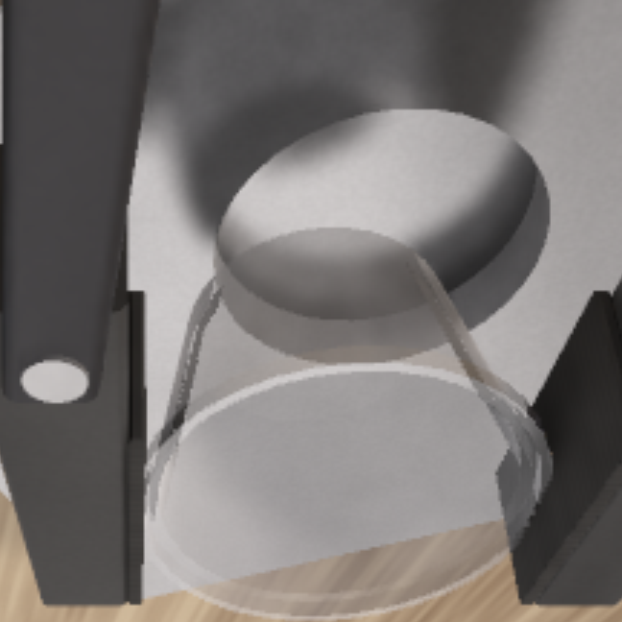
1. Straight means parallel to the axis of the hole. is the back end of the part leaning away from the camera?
no
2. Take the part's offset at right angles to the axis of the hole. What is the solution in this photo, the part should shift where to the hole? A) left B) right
B
